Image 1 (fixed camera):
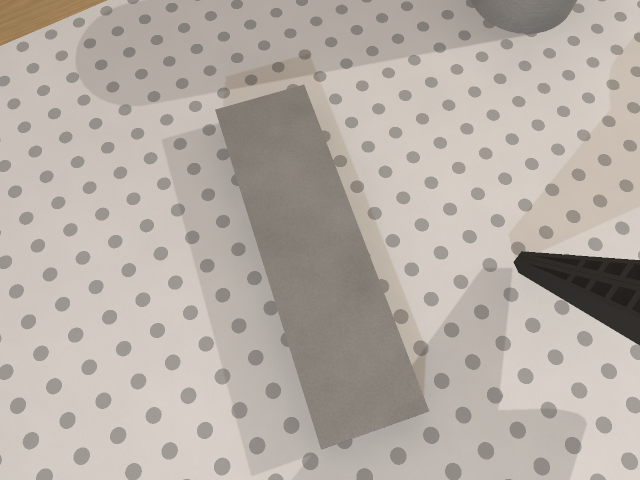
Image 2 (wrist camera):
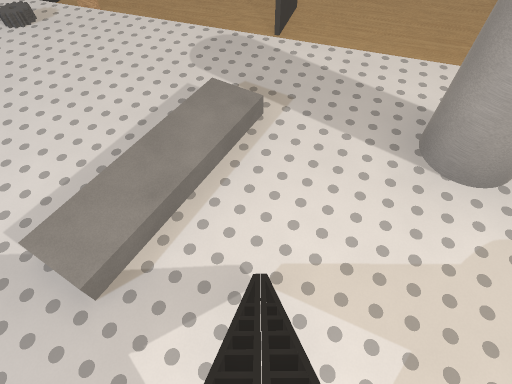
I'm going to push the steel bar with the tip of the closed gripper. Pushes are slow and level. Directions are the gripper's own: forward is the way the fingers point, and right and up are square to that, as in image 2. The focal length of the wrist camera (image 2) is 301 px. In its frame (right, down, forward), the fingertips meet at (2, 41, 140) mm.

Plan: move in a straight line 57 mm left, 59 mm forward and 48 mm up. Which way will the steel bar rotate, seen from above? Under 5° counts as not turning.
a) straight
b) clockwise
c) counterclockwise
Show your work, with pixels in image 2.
The push goes from (260, 281) to (166, 161).
In image 2, it goes mostly up.
The center of mass is at (166, 164).
The push's line passes through the center of mass.
Pushing up, through the center of mass, slides it with almost no turn.
Answer: a

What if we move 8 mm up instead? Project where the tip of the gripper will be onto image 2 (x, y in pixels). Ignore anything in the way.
(259, 266)
